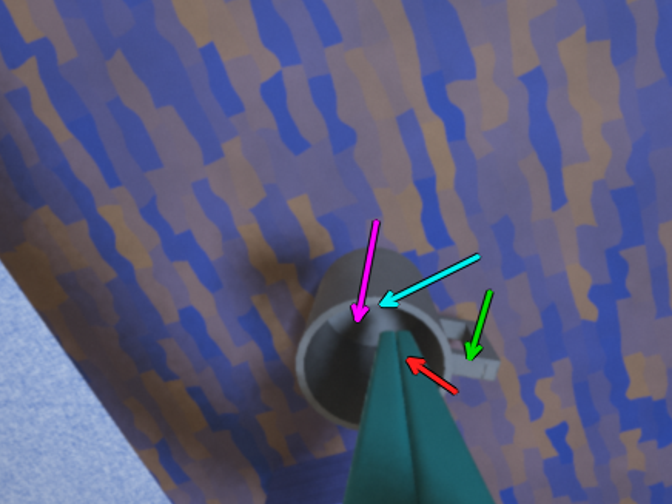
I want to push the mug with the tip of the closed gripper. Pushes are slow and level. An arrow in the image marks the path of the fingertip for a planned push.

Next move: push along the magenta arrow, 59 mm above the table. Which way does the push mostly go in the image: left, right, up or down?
down

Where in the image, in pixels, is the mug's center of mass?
(384, 324)

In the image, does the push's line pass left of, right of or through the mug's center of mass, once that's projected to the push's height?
Left of it

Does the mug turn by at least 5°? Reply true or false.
true
